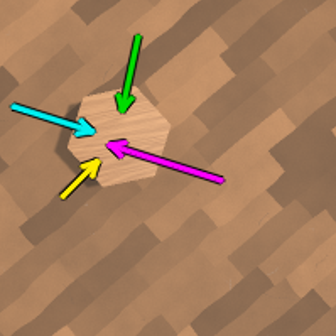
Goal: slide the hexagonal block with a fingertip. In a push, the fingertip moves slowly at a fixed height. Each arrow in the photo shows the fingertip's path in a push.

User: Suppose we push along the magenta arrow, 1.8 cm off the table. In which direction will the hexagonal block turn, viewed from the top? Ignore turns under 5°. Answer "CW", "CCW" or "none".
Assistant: CW
